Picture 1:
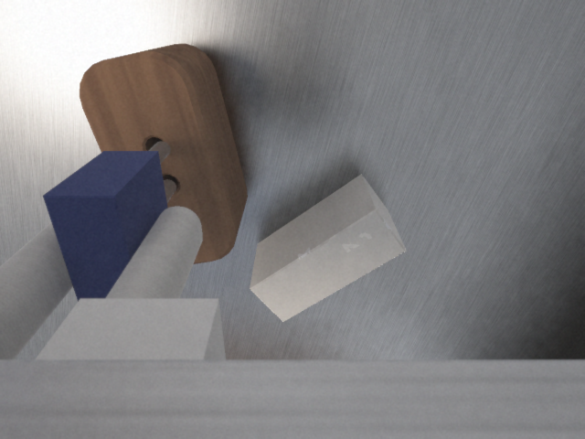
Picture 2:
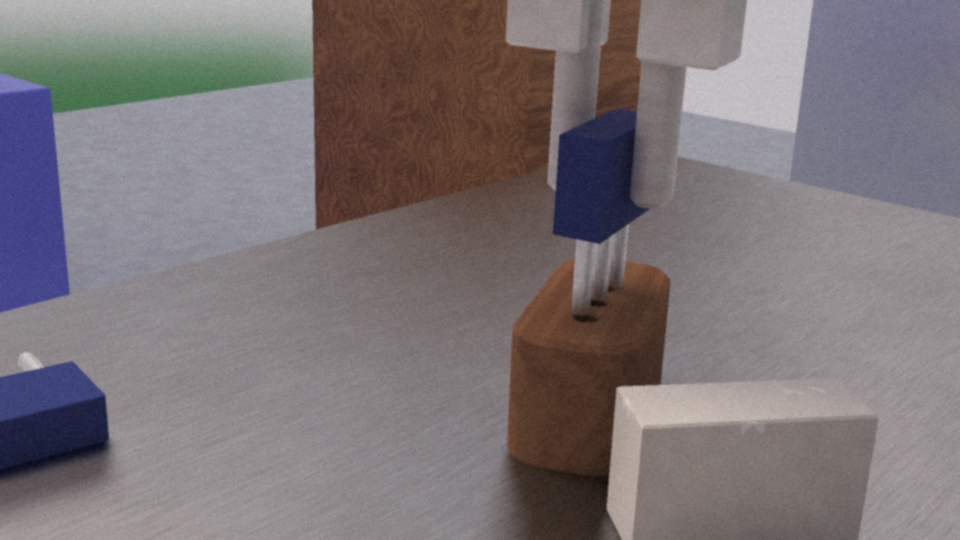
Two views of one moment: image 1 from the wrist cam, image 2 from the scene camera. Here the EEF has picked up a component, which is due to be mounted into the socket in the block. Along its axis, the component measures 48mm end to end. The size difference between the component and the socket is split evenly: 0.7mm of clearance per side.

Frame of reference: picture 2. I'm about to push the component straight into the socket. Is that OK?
No. Twist the component 11° anticlockwise, as seen from its tail end. Then slide it straight in.
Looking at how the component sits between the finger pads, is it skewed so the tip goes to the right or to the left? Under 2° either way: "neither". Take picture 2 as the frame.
neither
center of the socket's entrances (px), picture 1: (168, 184)
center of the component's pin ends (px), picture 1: (168, 186)
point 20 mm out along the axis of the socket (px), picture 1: (146, 213)
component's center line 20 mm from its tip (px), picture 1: (147, 216)
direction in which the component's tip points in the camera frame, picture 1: [0.00, -0.47, 0.88]
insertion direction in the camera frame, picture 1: [0.01, -0.46, 0.89]
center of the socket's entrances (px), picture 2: (596, 301)
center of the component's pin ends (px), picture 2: (598, 297)
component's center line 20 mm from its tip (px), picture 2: (604, 226)
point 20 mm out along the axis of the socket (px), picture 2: (601, 230)
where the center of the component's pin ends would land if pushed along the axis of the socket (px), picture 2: (597, 302)
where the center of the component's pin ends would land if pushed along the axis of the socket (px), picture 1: (169, 184)
